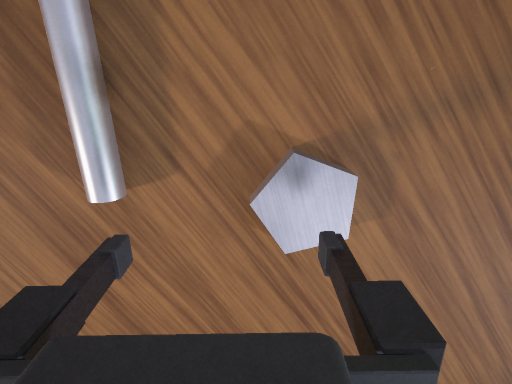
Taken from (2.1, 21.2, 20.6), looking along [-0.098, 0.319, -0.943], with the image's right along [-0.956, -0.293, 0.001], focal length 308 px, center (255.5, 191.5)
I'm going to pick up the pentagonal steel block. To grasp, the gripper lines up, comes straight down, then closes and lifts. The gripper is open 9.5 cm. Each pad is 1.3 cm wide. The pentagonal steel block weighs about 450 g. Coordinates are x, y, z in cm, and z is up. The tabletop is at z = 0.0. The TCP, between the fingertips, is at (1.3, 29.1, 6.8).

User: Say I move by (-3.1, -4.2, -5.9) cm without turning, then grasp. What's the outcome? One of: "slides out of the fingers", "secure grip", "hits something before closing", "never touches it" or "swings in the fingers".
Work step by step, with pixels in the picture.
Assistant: Open fingertips: (222, 160) and (367, 158)
Their height above the table: 0.8 cm
Way in: clear.
The fingers overlap it by 0.8 cm from their tips.
They meet a corner or a slope.
That's too steep for friction to hold.
Answer: slides out of the fingers

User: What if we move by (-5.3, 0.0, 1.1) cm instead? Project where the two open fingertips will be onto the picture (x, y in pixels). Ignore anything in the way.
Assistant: (230, 287) and (424, 284)
